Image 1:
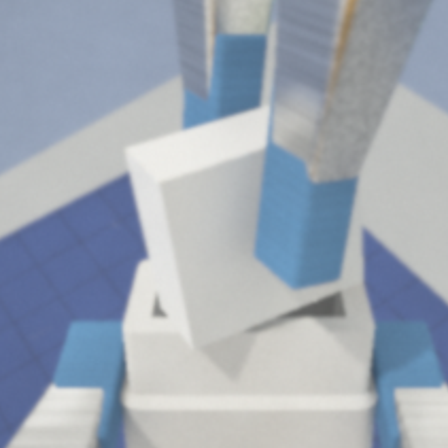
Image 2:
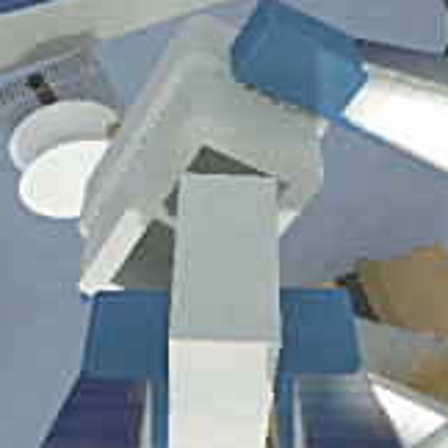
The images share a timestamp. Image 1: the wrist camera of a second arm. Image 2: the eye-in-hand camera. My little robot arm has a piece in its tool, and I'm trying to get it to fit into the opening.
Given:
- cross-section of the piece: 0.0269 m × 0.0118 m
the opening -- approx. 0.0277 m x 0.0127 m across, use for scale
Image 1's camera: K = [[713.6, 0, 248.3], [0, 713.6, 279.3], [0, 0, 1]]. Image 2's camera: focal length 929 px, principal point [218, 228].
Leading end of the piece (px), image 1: [262, 294]
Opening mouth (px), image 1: [248, 293]
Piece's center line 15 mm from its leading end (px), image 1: [250, 203]
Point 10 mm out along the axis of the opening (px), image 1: [248, 233]
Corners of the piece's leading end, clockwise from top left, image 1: [161, 308], [319, 247], [363, 281], [193, 351]
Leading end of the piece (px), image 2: [223, 245]
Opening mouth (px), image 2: [194, 235]
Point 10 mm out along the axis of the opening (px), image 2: [192, 287]
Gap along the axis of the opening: 0.19 cm
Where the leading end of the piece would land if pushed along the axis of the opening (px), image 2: [223, 235]
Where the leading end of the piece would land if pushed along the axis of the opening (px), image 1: [261, 305]
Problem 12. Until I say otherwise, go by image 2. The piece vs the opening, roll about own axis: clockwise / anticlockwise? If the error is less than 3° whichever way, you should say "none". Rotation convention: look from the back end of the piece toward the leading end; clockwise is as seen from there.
Anticlockwise
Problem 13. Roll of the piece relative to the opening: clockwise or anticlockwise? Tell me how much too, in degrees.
27° anticlockwise
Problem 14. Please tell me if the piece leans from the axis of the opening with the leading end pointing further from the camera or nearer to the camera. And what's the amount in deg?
7° nearer
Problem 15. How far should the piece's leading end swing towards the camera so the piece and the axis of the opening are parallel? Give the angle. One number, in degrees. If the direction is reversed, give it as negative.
-7
